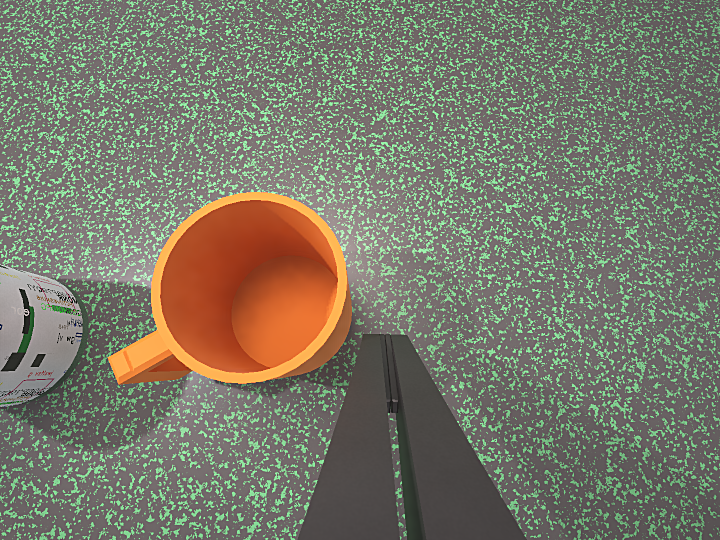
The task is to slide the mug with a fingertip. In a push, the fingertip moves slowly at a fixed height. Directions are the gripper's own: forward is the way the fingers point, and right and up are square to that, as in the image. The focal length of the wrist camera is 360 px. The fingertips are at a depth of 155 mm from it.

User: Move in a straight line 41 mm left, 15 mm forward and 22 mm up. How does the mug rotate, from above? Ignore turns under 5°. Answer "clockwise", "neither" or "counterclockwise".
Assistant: counterclockwise

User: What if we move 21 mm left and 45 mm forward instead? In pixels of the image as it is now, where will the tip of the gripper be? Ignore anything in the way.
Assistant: (341, 294)

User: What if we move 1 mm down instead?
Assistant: (384, 340)
